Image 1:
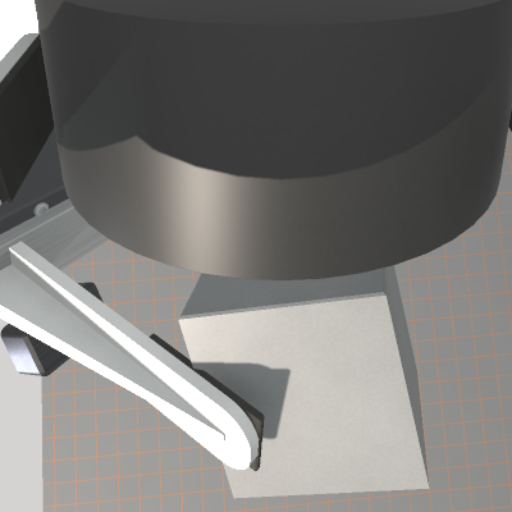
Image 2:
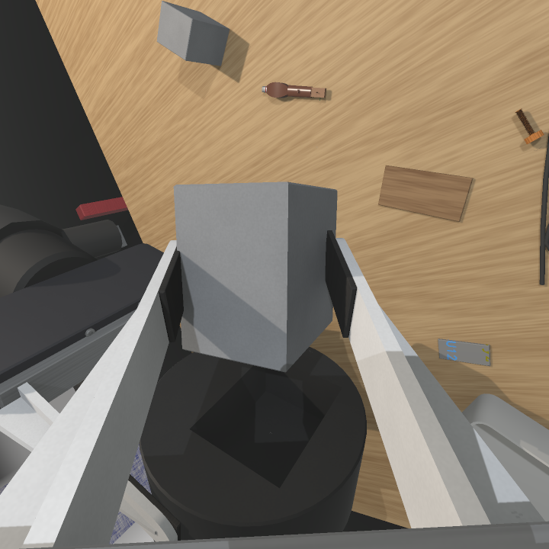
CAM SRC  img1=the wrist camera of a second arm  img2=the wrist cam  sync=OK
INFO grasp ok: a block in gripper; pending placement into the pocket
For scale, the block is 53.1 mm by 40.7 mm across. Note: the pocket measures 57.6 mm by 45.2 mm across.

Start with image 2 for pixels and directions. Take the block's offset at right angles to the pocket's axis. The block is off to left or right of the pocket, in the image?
Left

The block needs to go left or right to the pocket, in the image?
Right

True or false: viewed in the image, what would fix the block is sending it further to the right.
True

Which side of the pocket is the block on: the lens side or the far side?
the far side

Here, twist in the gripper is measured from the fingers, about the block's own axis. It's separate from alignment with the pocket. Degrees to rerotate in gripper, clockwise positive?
-28°

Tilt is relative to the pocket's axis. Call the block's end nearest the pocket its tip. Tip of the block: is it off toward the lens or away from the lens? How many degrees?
Toward the lens, 16°

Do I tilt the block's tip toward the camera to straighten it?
No.

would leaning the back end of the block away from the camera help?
no

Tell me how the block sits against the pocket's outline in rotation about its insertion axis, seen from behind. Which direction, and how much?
Counterclockwise, 8 degrees

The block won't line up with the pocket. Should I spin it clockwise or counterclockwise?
Spin it 8° clockwise.
